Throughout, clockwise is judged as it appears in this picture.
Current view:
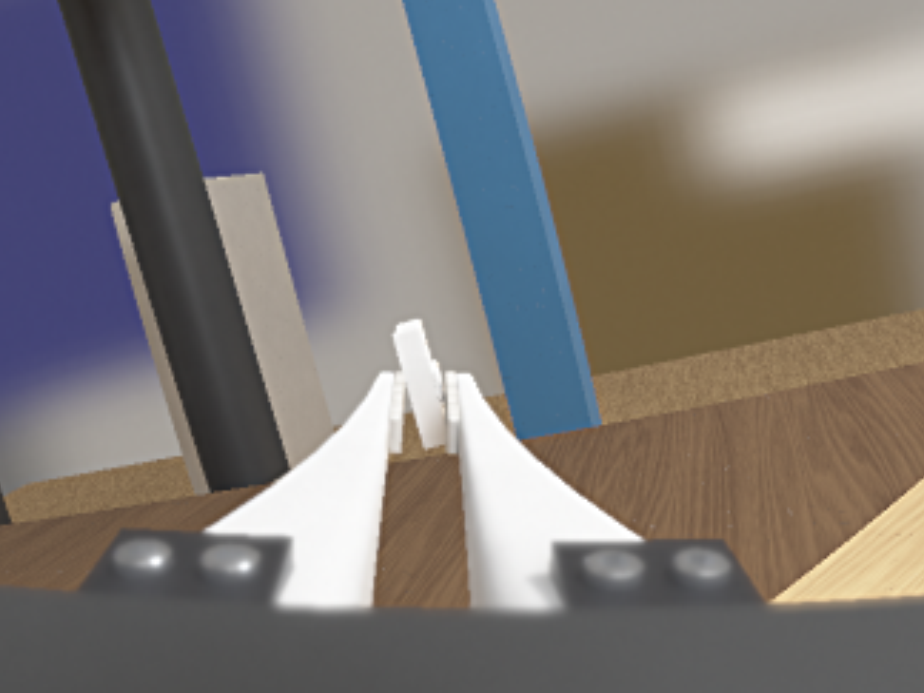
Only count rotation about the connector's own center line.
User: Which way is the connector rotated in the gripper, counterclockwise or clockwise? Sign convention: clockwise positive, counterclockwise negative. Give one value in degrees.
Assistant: -16

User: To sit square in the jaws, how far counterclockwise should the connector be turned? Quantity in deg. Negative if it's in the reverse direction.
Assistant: -16
